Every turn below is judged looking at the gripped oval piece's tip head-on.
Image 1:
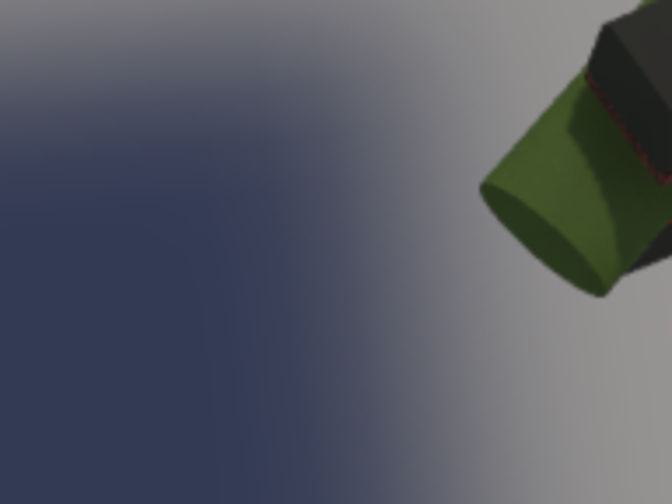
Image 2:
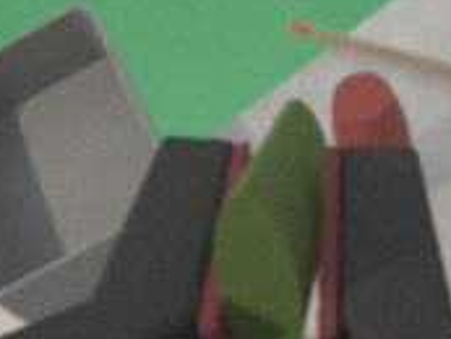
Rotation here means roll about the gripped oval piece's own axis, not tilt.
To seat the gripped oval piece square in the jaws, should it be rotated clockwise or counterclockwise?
Counterclockwise

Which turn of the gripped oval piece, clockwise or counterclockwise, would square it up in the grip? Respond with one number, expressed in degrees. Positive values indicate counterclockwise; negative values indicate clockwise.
11
